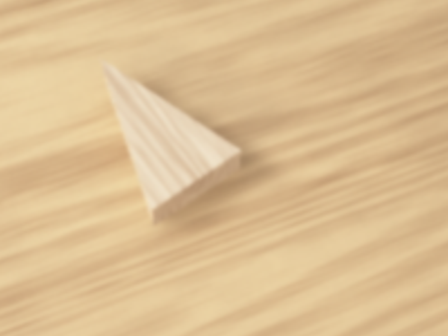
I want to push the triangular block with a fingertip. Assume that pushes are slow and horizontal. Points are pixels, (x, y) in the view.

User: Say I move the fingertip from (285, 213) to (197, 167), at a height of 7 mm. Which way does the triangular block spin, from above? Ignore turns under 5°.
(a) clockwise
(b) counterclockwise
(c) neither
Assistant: c
